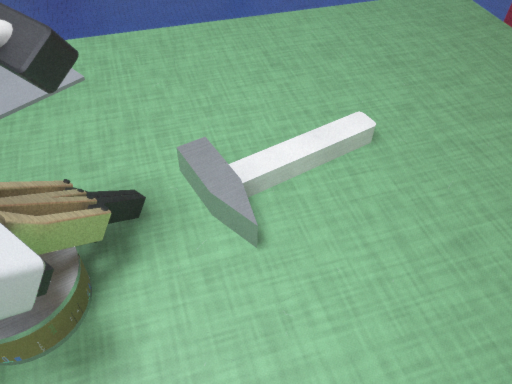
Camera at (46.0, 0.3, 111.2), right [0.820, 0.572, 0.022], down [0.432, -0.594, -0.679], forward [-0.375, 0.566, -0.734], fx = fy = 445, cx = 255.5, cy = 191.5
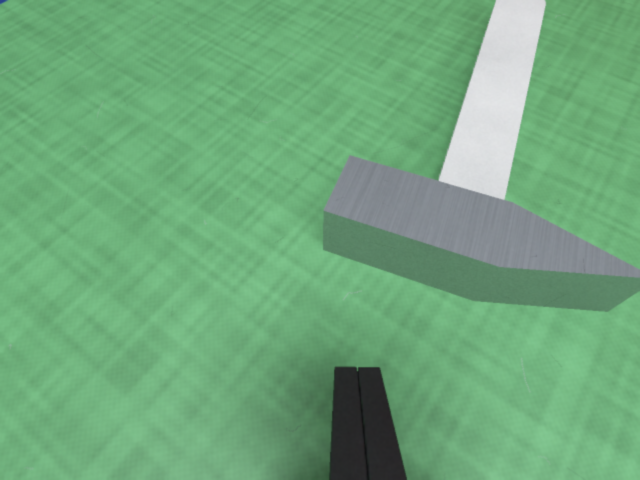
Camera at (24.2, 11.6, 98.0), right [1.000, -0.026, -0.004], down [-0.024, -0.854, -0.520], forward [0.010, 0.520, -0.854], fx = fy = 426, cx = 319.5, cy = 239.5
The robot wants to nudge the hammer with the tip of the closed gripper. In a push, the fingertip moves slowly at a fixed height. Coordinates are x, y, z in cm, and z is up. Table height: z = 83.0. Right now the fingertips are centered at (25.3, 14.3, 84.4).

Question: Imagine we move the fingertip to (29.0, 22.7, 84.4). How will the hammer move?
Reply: It slides, and turns clockwise by about 40° (seen from above).

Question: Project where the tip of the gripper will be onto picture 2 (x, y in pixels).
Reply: (432, 177)

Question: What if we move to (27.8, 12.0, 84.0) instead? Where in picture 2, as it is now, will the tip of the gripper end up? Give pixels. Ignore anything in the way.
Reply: (447, 478)

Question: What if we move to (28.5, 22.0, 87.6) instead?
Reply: (439, 131)

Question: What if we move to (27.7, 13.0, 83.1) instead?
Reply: (429, 442)

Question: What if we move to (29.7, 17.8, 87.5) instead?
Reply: (507, 238)

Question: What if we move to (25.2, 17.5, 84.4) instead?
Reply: (346, 296)
